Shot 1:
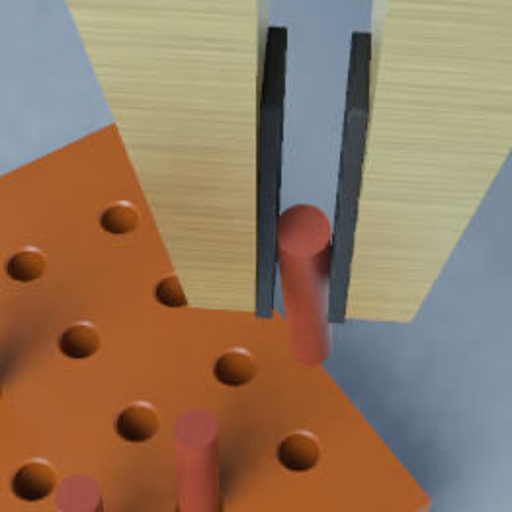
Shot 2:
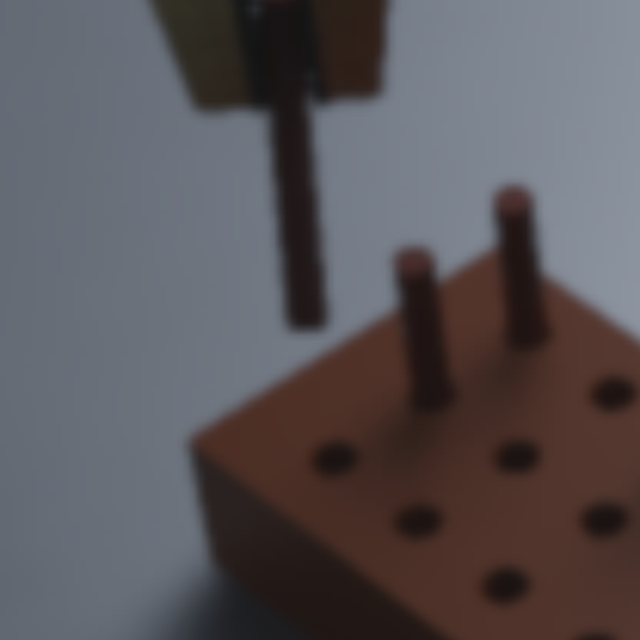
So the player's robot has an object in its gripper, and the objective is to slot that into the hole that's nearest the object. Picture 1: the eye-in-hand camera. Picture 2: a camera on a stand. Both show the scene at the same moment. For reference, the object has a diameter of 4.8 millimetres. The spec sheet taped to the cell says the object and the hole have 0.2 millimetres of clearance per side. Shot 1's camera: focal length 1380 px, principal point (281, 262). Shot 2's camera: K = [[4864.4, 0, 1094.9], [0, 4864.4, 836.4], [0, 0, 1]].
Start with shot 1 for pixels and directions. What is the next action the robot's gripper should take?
Tilt the object's rear end 2.3° to the right and 17.8° away from the viewer, pivoting on its tip. Move the object 1.8 mm toward the viewer. Then slide it straight in.
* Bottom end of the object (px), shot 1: (310, 344)
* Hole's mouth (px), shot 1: (299, 450)
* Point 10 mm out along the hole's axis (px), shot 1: (302, 410)
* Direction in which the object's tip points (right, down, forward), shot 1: [0.04, 0.31, 0.95]
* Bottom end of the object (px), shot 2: (307, 324)
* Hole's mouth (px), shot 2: (333, 458)
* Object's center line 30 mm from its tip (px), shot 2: (284, 61)
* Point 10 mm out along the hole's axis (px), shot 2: (322, 392)
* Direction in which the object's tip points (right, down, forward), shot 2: [0.00, 0.87, 0.50]
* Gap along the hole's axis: 21.6 mm
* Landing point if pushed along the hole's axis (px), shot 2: (330, 470)
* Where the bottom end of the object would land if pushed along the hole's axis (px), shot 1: (303, 438)
